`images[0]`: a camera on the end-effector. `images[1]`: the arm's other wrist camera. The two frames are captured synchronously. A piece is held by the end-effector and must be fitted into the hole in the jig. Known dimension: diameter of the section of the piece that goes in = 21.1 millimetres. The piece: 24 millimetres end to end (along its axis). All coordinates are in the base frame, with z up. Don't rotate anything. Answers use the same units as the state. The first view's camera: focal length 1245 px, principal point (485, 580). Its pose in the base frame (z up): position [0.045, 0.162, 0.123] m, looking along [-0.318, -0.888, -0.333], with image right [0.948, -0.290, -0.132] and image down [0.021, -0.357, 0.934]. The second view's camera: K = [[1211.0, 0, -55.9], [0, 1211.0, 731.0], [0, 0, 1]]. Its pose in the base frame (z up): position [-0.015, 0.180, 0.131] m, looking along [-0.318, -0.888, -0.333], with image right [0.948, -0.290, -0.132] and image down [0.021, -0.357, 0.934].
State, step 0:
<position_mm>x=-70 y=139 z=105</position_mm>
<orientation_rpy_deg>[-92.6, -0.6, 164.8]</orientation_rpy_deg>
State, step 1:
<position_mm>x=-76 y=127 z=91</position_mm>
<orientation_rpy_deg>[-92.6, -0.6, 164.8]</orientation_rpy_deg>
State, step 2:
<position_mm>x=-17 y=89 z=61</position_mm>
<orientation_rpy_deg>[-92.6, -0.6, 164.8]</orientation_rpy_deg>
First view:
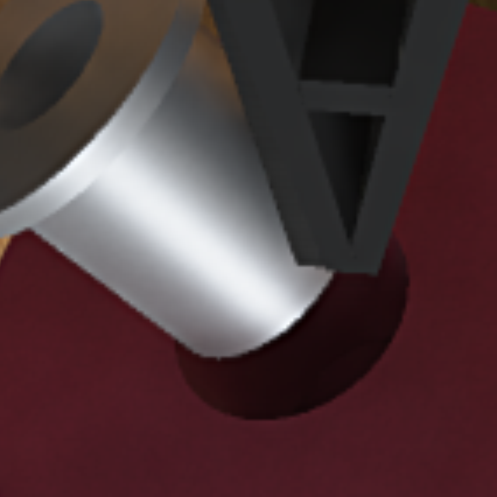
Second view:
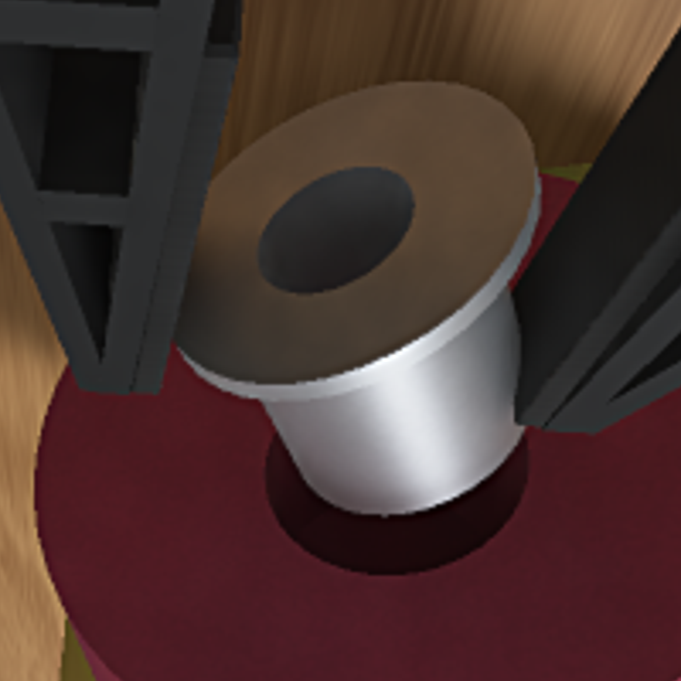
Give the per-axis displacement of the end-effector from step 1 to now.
x=59 y=-38 z=-30
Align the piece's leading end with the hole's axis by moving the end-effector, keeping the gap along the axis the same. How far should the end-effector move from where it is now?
x=-1 y=0 z=0
